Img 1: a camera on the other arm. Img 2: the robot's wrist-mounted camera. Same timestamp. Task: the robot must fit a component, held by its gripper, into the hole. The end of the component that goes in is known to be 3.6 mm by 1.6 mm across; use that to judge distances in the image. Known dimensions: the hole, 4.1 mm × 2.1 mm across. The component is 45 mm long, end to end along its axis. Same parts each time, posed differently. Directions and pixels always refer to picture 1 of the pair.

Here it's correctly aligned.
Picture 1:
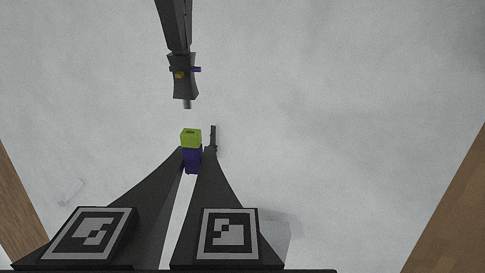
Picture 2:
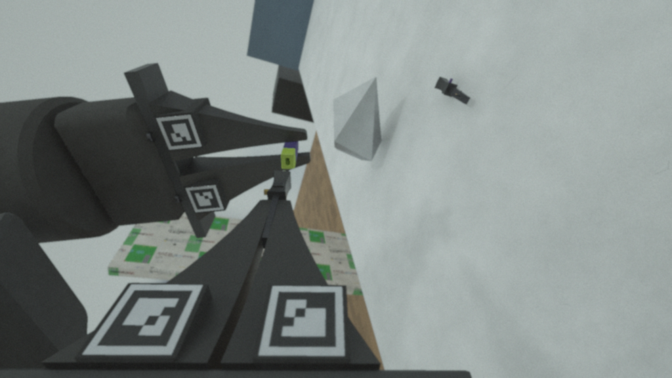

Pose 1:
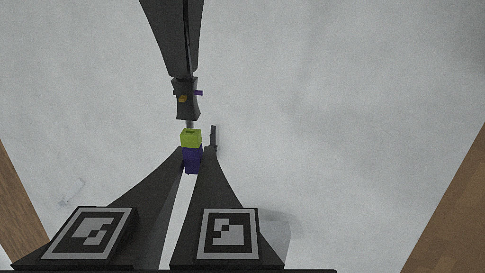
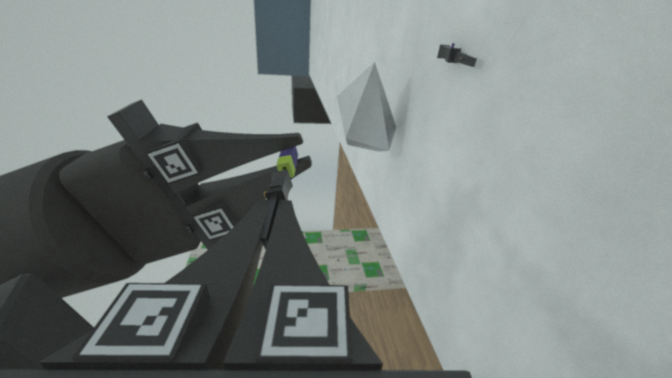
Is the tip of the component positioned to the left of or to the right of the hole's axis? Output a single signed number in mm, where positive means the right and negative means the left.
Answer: 0
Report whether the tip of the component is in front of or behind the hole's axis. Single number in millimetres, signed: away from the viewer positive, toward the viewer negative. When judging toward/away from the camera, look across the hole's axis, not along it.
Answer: 0
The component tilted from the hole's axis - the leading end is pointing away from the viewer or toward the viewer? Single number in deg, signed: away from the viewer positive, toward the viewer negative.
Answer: 0
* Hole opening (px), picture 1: [190, 131]
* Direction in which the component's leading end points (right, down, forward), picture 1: [-0.04, 0.83, 0.56]
